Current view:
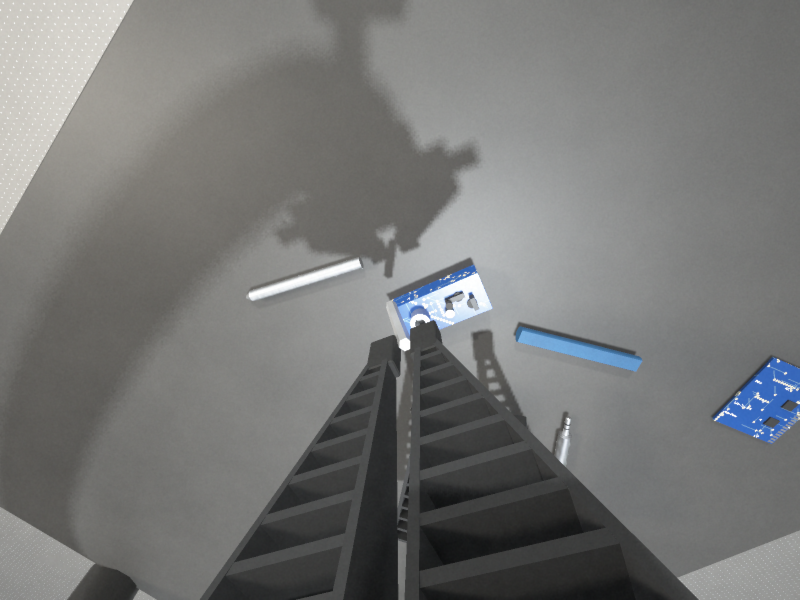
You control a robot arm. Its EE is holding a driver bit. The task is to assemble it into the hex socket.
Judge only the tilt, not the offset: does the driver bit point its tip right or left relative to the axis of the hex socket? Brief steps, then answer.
Tip at (390, 304)
30 mm back along its center line: (398, 326)
If it were straight, that would be at (384, 332)
The difference has a component of 13.5 px right
At about 2.34 px/mm, that's 13.5 / 2.34 = 5.8 mm
Its rear end leans asin(5.8 / 30) = 11° that way, so its tip points left
=> Left
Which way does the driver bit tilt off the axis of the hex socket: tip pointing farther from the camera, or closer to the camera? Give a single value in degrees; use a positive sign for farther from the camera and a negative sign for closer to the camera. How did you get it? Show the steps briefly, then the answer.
Tip at (390, 304)
30 mm back along its center line: (398, 326)
If it were straight, that would be at (384, 332)
The difference has a component of 7.4 px closer to the camera
At about 2.09 px/mm, that's 7.4 / 2.09 = 3.5 mm
Its rear end leans asin(3.5 / 30) = 7° that way, so its tip points farther from the camera
=> 7
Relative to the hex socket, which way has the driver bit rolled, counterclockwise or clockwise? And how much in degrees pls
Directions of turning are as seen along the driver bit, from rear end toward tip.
Clockwise, 3°
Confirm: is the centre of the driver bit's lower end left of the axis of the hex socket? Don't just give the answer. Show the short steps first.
Tip at (390, 304), hex socket at (420, 323)
Gap along the axis ≈ 4.2 mm
Pushed straight in, it lands at (391, 301)
Its miss has a component of 31.1 px left
Scale that way ≈ 1.91 px/mm
Offset = 31.1 / 1.91 = 16.3 mm
=> Yes
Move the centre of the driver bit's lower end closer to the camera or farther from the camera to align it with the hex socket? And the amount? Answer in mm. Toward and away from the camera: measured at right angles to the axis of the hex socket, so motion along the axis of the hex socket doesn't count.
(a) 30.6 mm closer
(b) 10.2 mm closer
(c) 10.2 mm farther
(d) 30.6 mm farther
c
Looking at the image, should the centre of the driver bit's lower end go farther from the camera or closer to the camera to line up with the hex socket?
Farther
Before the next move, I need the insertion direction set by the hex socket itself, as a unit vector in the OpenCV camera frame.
[0.07, -0.38, 0.92]
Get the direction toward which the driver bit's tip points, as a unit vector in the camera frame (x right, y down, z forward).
[-0.13, -0.29, 0.95]
